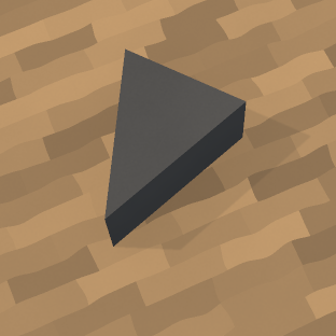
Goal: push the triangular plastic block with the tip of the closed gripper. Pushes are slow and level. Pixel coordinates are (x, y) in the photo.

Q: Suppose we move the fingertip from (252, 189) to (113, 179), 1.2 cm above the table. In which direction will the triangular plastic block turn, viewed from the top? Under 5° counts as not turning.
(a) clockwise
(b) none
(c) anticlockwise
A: a
